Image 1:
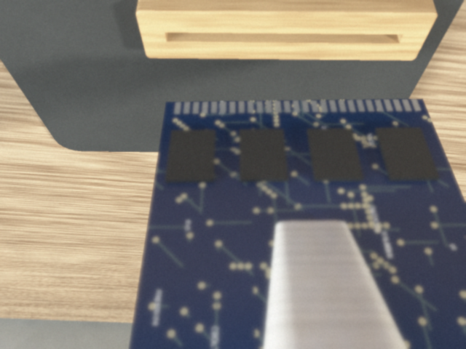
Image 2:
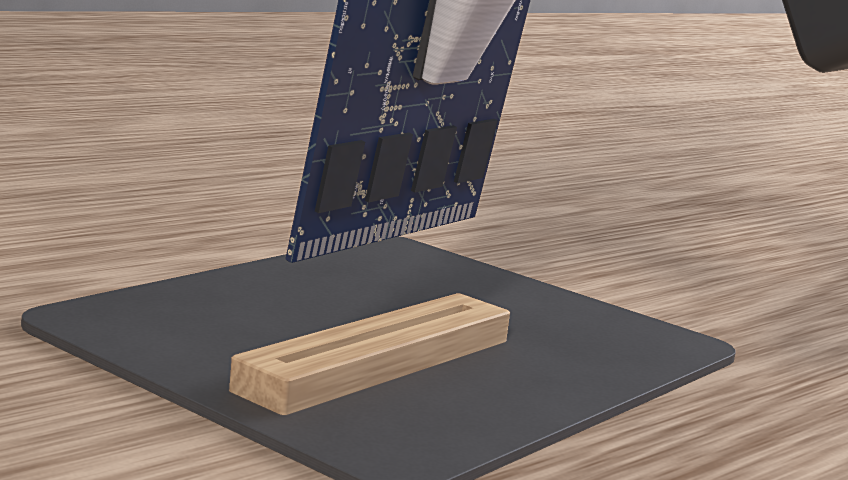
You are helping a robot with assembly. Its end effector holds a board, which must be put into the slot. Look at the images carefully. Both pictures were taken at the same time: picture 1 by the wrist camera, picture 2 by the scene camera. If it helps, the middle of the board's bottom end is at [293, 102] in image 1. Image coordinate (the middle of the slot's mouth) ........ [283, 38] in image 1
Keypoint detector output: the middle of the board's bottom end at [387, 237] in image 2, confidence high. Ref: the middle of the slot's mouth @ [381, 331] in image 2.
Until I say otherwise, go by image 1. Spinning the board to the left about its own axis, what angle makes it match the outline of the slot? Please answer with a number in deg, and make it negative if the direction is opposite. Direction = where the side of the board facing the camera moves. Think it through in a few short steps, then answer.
Across its leading end, its midline runs from [170, 103] to [417, 100]
Matched to the slot, that would run from [169, 102] to [416, 102]
So it's rolled about 1° to the left
=> -1
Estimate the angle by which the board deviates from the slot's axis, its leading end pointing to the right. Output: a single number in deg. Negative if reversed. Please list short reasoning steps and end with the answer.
Leading end at [293, 102]
20 mm back along its center line: [302, 172]
If it were straight, that would be at [298, 181]
The difference has a component of 4.0 px to the right
At about 5.14 px/mm, that's 4.0 / 5.14 = 0.8 mm
Its rear end leans asin(0.8 / 20) = 2° that way, so its leading end points to the left
=> -2
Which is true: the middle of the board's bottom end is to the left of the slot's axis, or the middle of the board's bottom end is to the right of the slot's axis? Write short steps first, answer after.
Leading end at [293, 102], slot at [283, 38]
Gap along the axis ≈ 20.1 mm
Pushed straight in, it lands at [288, 38]
Its miss has a component of 5.7 px to the right
Scale that way ≈ 4.1 px/mm
Offset = 5.7 / 4.1 = 1.4 mm
=> Right
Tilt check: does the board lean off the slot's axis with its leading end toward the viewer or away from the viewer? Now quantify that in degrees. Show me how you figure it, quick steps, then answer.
If it were straight, the board would be seen about 51° from end-on
It's seen about 43° from end-on
Its rear end leans 51 - 43 = 8° toward the viewer, so its leading end points away from the viewer
=> Away, 8 degrees
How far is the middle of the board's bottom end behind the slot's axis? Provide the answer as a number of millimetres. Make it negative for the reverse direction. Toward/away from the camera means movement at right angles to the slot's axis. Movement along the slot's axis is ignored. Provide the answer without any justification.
0.2
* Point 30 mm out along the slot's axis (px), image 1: [289, 139]
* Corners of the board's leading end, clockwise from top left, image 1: [169, 101], [418, 98], [416, 103], [170, 106]
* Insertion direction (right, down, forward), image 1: [0.02, -0.87, 0.49]
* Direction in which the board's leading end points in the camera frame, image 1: [0.00, -0.79, 0.62]
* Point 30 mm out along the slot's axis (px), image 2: [397, 188]
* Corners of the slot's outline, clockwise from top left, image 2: [274, 358], [463, 304], [473, 308], [286, 363]
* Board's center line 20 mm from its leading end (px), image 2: [408, 143]
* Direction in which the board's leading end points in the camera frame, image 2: [-0.22, 0.90, 0.37]
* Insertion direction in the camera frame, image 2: [-0.11, 0.96, 0.26]
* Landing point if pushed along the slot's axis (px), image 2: [377, 332]
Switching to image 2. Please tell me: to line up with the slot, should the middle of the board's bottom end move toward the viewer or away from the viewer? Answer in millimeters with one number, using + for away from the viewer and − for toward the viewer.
1.1
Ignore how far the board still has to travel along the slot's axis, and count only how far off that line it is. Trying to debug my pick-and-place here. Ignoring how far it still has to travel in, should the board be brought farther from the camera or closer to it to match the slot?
Farther
